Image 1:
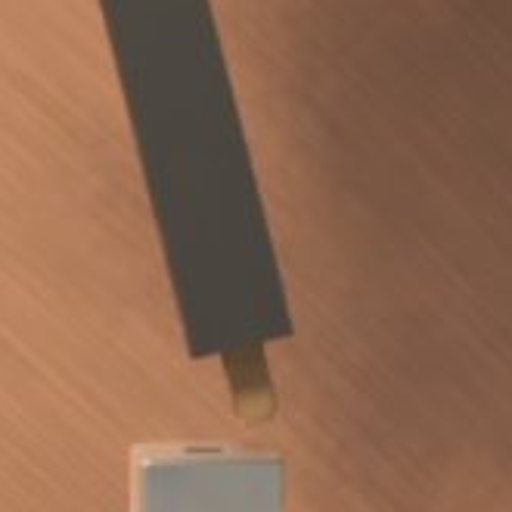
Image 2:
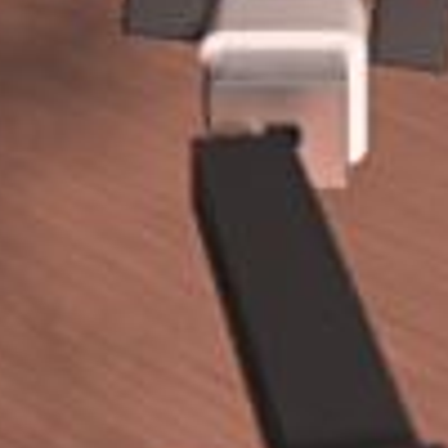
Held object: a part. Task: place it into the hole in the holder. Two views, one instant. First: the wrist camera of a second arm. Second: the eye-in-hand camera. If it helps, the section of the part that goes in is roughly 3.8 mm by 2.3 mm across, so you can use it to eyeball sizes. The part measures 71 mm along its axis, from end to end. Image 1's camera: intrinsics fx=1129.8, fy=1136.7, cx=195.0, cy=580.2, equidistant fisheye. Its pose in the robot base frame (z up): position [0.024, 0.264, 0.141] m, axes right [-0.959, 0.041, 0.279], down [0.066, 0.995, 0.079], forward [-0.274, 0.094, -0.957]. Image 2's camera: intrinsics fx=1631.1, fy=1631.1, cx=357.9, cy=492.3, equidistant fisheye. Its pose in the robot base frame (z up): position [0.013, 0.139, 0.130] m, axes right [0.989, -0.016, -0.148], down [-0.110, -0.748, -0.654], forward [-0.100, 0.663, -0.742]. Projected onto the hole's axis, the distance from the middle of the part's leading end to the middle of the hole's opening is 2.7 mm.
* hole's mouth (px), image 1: (204, 450)
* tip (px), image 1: (259, 423)
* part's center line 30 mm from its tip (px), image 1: (177, 98)
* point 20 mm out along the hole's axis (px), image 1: (206, 228)
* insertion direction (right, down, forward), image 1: [-0.01, 0.97, 0.26]
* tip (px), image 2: (225, 127)
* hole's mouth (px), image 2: (279, 136)
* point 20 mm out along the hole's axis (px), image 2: (266, 243)
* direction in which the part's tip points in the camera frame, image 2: [-0.23, -0.66, 0.72]
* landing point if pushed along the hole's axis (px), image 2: (228, 115)
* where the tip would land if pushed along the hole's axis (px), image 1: (259, 453)

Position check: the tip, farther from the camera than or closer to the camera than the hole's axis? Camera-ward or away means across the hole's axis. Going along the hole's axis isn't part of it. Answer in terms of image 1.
closer

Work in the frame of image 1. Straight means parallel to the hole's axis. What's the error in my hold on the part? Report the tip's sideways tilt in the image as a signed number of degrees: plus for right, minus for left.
15°

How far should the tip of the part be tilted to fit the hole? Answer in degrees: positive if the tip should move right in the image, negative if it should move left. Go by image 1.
-15°

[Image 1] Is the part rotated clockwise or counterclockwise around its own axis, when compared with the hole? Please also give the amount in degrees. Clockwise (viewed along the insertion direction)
Hard to tell from this view: somewhere between 9 deg clockwise and 20 deg counterclockwise. A closer look or another angle would help.
